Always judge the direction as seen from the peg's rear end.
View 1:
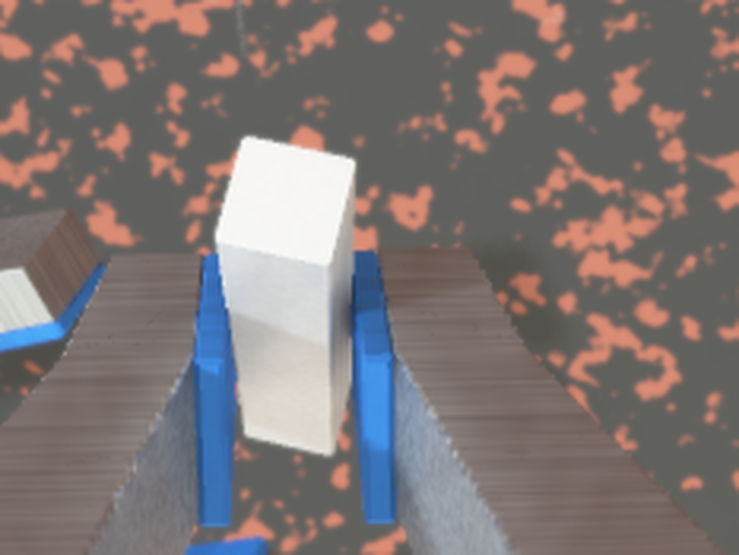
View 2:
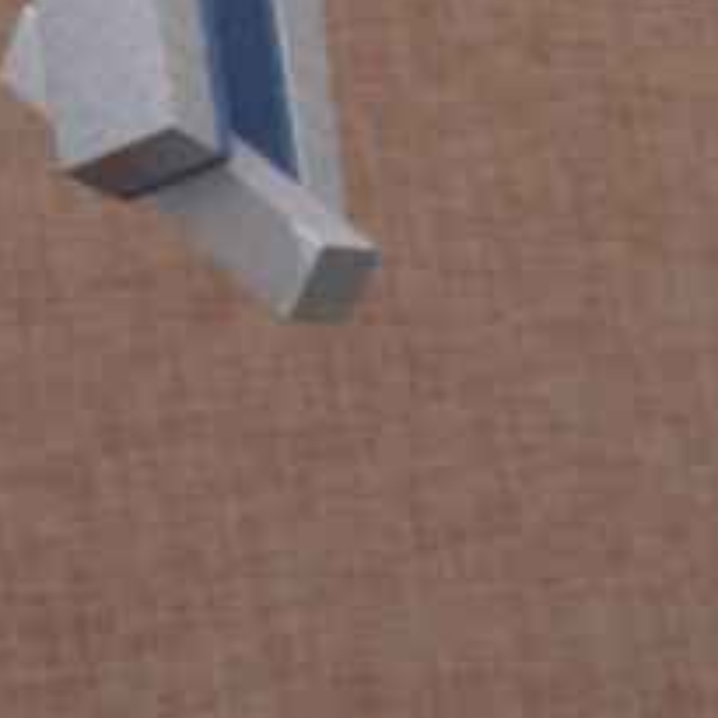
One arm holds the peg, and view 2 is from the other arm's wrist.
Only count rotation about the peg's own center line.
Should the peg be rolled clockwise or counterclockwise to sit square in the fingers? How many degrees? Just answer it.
Counterclockwise, 15.0 degrees
